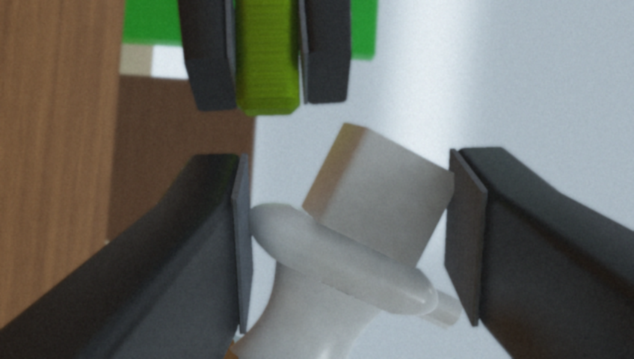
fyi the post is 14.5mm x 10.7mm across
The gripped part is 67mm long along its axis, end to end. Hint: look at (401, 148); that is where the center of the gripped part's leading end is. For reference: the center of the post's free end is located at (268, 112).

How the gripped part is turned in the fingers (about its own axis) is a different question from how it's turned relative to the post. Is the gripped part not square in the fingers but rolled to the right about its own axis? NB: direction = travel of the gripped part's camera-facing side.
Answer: Yes

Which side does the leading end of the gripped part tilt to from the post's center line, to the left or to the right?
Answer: Right

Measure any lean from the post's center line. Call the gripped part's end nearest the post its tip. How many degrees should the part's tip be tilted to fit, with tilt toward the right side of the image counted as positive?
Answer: -29°

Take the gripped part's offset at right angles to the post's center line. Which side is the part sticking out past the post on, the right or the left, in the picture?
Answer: right

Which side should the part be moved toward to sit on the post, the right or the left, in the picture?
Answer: left

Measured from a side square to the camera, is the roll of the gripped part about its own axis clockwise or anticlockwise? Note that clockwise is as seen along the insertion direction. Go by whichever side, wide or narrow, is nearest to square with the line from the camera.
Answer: Clockwise

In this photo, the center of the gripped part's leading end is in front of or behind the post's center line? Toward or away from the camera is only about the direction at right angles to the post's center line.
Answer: In front

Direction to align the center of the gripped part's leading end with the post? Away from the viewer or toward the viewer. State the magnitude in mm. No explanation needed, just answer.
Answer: Away, 30 mm

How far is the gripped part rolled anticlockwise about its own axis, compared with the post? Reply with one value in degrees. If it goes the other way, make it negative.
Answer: -15

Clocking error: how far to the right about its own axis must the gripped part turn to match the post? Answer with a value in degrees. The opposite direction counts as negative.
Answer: -15

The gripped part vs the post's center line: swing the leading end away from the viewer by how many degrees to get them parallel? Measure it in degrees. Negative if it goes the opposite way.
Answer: 10

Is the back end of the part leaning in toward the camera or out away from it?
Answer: away
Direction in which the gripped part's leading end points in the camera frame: [0.45, -0.89, -0.03]
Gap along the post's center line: 15 mm
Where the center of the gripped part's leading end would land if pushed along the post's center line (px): (397, 67)
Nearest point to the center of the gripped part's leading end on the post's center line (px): (270, 178)
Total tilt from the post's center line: 30 deg
